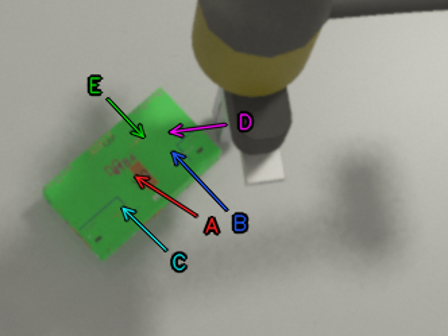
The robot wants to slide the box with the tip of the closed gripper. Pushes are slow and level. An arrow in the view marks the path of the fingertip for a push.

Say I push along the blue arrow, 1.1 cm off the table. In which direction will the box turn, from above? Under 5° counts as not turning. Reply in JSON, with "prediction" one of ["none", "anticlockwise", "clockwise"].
{"prediction": "anticlockwise"}
